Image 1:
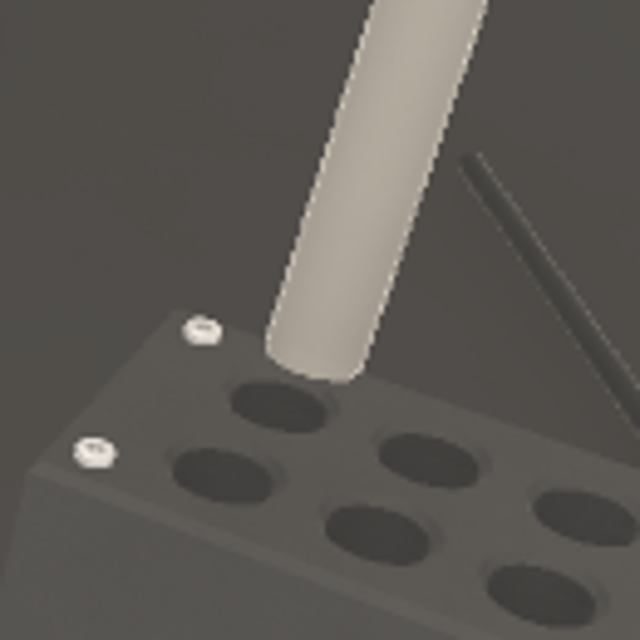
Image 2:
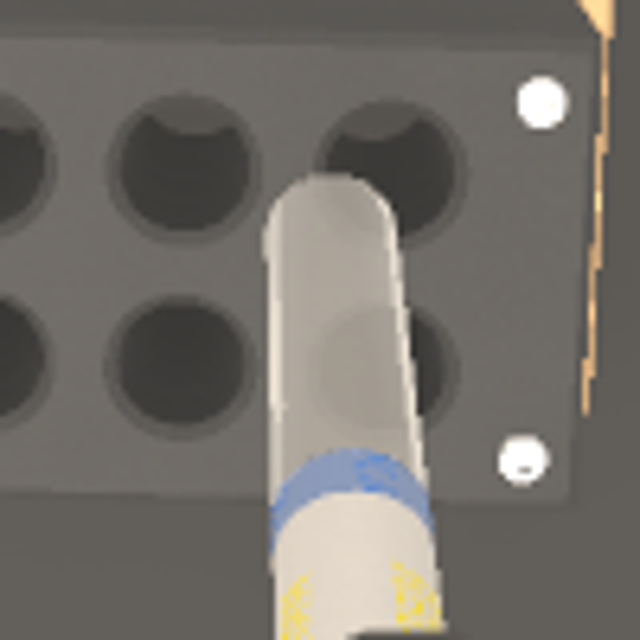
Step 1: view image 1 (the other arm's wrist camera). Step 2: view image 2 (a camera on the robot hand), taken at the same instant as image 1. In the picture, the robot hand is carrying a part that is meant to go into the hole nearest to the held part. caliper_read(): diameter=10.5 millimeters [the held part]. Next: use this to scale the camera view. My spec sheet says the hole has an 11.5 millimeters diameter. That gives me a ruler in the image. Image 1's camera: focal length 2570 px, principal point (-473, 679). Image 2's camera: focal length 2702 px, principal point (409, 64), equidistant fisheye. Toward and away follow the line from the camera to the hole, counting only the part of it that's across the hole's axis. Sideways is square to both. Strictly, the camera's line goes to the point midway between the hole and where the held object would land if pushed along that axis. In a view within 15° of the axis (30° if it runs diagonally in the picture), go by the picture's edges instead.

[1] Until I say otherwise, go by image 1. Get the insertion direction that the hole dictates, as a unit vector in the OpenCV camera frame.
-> [-0.06, 0.77, 0.63]

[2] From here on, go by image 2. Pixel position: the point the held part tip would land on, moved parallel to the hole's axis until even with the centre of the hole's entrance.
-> (326, 181)

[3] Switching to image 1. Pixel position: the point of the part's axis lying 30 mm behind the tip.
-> (400, 90)

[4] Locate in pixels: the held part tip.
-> (311, 362)

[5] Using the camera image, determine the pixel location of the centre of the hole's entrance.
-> (225, 469)

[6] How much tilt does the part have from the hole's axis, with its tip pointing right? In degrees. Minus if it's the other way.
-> -2

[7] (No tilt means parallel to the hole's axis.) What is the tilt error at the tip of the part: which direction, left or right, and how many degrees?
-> Left, 2°

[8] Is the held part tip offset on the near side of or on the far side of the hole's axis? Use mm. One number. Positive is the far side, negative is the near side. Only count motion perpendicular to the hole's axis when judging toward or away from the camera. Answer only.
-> -0.6

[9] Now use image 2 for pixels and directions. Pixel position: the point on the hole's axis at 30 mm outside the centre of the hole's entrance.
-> (408, 268)

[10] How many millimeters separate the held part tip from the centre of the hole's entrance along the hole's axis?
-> 15.9 mm

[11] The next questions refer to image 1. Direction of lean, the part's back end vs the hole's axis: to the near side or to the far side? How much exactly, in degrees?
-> Far side, 11 degrees

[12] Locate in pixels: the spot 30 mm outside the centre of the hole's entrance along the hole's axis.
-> (292, 232)

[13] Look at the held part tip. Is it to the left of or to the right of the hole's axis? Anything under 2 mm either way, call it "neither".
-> Right

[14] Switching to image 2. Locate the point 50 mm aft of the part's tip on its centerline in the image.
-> (354, 565)

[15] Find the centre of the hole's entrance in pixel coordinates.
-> (390, 176)

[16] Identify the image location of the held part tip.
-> (330, 227)

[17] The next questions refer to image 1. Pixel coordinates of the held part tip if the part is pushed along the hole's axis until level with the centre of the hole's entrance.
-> (274, 485)
